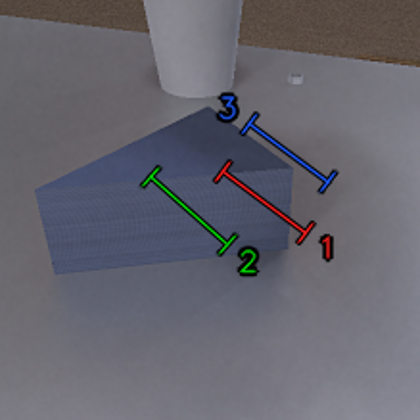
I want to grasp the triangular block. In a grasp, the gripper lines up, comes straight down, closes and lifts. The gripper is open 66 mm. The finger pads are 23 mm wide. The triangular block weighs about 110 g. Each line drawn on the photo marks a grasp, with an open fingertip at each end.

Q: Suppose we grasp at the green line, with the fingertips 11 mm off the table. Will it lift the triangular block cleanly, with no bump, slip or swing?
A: Yes
